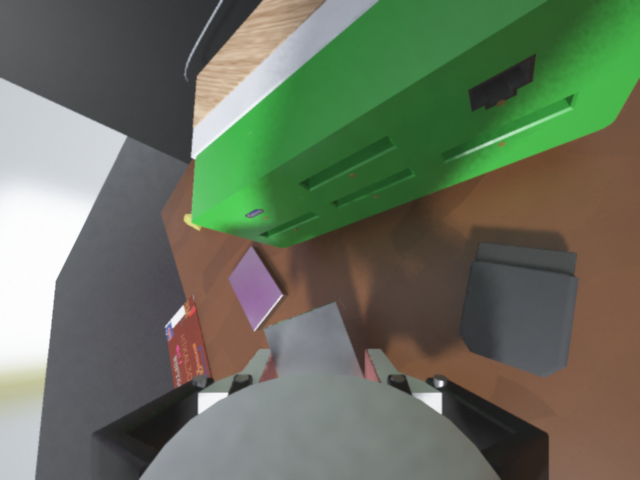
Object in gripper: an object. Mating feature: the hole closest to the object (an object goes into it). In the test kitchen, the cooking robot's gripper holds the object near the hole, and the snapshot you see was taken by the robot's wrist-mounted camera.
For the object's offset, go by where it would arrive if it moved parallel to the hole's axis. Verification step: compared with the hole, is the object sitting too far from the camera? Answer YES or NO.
YES
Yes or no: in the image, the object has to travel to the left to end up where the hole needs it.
Yes
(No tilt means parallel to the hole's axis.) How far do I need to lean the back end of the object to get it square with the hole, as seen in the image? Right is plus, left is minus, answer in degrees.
-14°
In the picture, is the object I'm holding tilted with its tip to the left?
Yes
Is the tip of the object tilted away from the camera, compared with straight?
No
